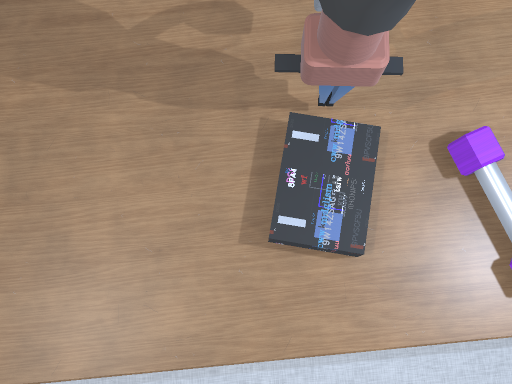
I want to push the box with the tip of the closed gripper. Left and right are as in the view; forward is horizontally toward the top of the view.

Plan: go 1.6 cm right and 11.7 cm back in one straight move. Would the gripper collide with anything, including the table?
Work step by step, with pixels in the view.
Path of the gripper's tip: (325, 102) to (343, 207)
Height above the table: 3.2 cm to 3.2 cm
After 1.5 cm, a finger hits the box at (321, 117).
Answer: Yes
